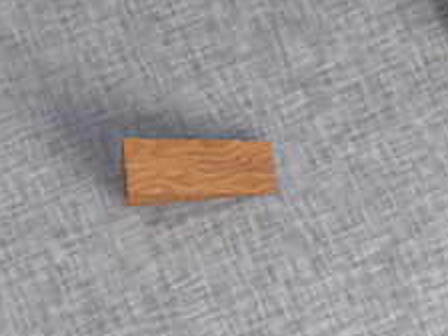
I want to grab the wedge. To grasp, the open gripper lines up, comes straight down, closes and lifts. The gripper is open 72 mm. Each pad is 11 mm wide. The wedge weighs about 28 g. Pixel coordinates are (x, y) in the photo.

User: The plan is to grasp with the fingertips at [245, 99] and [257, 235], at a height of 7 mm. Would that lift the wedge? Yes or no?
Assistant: Yes
